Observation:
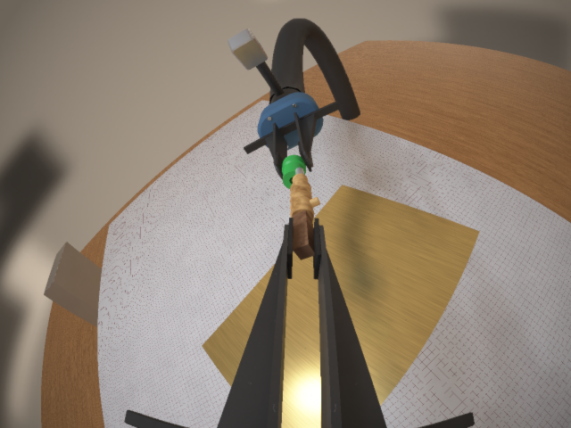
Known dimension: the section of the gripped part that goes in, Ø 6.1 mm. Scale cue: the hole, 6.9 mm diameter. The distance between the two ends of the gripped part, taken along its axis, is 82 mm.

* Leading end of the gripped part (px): [299, 170]

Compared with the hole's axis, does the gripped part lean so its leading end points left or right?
Left

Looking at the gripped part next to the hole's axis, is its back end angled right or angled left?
Right

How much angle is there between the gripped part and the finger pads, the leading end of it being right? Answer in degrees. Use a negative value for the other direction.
-2
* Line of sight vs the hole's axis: 33°

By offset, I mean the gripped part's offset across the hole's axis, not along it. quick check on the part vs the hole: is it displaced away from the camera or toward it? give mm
toward the camera, 10.6 mm

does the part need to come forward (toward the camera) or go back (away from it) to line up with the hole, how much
back, 10.6 mm

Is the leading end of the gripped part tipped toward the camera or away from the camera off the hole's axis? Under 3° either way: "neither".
neither
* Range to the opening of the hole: 19.9 cm
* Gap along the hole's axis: 2.1 mm
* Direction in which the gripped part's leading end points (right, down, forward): [-0.01, -0.64, 0.77]
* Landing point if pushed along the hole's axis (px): [299, 169]
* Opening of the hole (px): [293, 180]
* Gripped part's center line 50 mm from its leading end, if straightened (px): [299, 213]
